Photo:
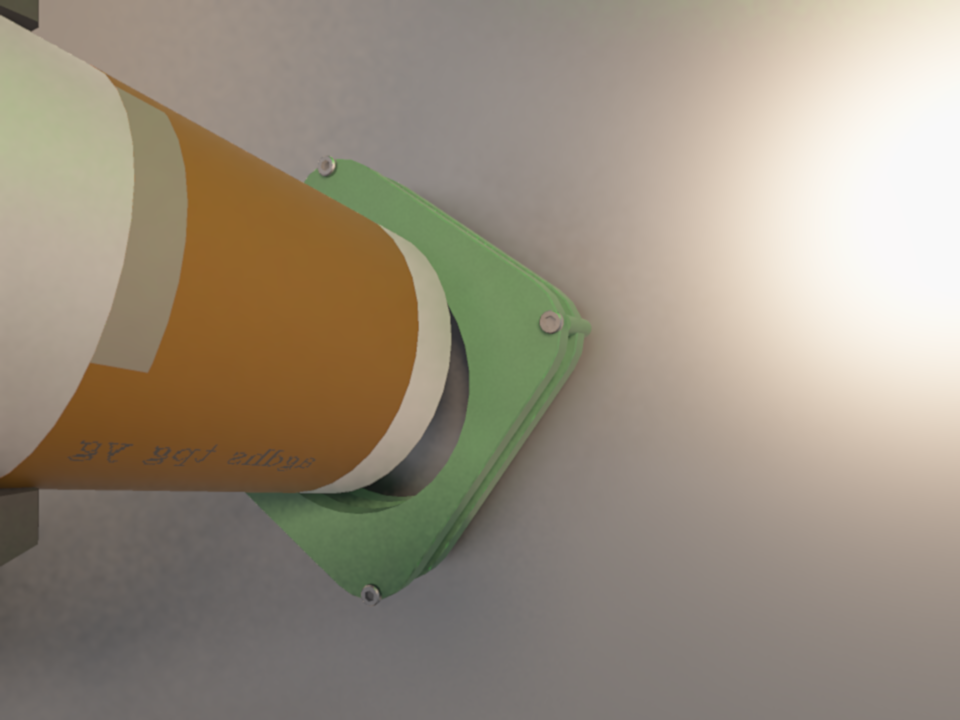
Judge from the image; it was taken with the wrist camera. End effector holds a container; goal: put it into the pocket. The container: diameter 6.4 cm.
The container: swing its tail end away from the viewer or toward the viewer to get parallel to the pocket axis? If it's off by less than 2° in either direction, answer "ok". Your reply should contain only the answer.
Toward
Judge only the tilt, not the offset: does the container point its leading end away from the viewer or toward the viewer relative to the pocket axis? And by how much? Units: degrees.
Toward, 9°
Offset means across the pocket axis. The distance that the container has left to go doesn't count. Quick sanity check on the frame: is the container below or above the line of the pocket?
Above
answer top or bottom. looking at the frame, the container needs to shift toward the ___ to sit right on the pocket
bottom
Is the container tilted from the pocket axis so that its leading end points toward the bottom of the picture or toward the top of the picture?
Down
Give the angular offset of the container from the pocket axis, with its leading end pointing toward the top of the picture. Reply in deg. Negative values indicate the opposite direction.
-11
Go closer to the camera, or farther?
Farther.
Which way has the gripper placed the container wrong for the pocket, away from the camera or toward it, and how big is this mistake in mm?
Toward the camera, 4 mm.
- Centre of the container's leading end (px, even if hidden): [345, 358]
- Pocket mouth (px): [348, 381]
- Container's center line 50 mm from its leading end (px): [147, 305]
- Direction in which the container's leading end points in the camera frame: [0.52, 0.18, 0.84]
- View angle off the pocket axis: 34°
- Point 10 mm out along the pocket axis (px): [324, 382]
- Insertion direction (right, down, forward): [0.38, 0.00, 0.92]
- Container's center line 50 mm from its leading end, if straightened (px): [174, 356]
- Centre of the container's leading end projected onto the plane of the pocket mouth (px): [362, 358]
